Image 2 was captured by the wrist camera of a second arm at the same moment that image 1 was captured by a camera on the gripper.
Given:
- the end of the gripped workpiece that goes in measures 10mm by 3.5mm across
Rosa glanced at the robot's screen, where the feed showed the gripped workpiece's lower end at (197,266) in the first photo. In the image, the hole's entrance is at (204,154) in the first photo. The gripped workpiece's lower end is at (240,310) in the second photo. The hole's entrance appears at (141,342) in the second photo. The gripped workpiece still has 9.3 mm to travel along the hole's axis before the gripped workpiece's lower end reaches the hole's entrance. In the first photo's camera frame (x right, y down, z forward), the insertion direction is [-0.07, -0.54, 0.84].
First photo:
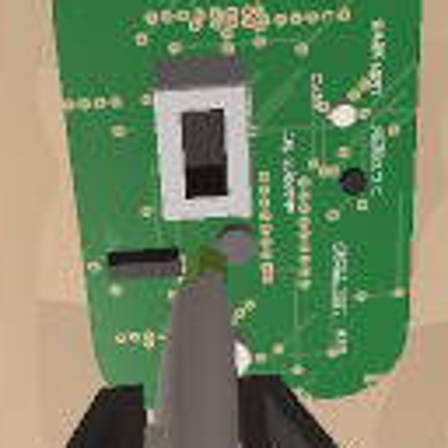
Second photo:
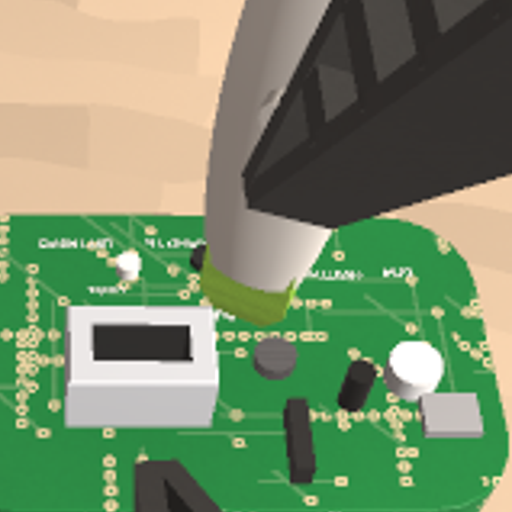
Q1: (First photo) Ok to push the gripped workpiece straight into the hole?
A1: Not yet. Swing the gripped workpiece's back end 3 degrees right, pivoting on its tip. Twist it 26 degrees counterclockwise, as seen from its back end. Shift the gripped workpiece 2.4 mm right and 10.3 mm closer to the camera. Then slide it straight in.
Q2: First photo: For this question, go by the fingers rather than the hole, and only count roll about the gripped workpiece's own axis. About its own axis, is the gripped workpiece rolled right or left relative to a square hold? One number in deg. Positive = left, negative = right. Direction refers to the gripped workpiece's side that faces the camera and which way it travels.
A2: -26
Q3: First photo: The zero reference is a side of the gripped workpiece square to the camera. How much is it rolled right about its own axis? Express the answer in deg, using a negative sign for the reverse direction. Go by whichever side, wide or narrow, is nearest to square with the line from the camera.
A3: 22
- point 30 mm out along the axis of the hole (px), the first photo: (220,279)
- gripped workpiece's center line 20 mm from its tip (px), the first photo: (195,360)
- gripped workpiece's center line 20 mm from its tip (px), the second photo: (270,201)
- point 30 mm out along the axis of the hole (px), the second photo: (164,171)
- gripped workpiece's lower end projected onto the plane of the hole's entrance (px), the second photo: (229,356)
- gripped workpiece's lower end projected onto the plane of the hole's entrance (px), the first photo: (193,230)
